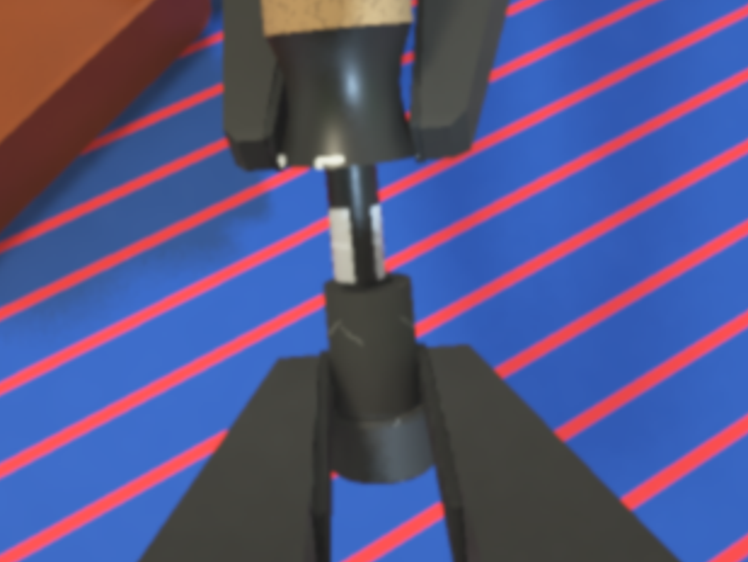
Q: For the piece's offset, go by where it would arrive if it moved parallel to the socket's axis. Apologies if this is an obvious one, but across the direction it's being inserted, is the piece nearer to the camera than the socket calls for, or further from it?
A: nearer

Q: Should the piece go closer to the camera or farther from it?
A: Farther

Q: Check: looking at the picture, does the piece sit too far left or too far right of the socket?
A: Too far left

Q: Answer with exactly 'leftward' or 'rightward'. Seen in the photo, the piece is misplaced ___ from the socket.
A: leftward

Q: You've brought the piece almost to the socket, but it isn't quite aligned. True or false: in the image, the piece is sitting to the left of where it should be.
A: True
